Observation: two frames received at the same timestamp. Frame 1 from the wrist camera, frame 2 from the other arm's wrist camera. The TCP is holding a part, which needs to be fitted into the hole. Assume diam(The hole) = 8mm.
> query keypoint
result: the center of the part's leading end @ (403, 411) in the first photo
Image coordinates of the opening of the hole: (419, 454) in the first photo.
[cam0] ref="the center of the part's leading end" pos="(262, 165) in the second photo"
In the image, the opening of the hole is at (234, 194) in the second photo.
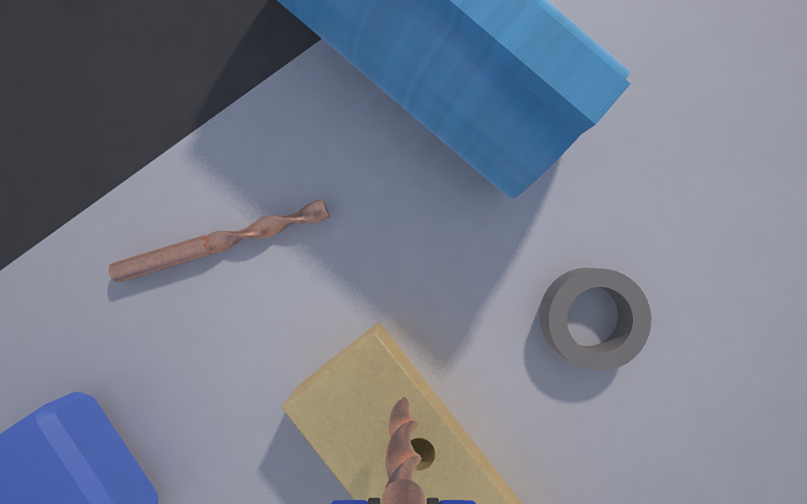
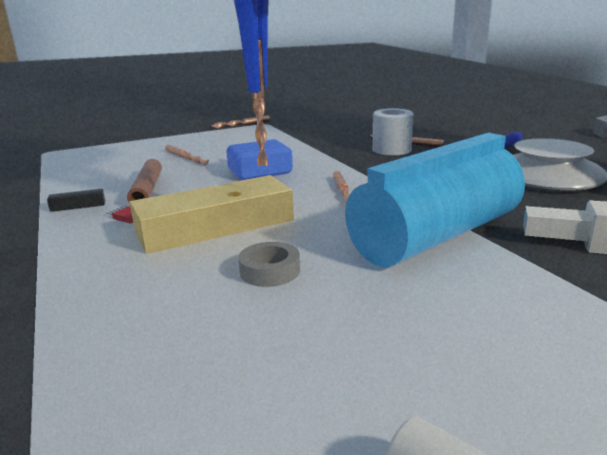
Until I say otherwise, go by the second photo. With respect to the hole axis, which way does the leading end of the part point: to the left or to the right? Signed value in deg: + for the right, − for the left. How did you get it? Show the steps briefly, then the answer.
Leading end at (262, 165)
30 mm back along its center line: (258, 107)
If it were straight, that would be at (258, 107)
The difference has a component of 0.0 px to the left
At about 1.99 px/mm, that's 0.0 / 1.99 = 0.0 mm
Its rear end leans asin(0.0 / 30) = 0° that way
So: 0

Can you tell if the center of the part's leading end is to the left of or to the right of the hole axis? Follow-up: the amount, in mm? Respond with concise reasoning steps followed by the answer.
Leading end at (262, 165), hole at (234, 194)
Gap along the axis ≈ 15.6 mm
Pushed straight in, it lands at (264, 192)
Its miss has a component of 30.8 px to the right
Scale that way ≈ 1.86 px/mm
Offset = 30.8 / 1.86 = 16.6 mm
So: right, 16.6 mm
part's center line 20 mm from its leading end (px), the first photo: (403, 452)
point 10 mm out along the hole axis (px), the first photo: (420, 473)
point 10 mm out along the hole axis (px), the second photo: (232, 176)
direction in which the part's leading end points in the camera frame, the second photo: [0.03, 0.91, 0.41]
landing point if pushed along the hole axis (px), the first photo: (403, 389)

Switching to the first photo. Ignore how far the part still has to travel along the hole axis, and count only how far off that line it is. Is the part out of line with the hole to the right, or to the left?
left

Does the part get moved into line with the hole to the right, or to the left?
right
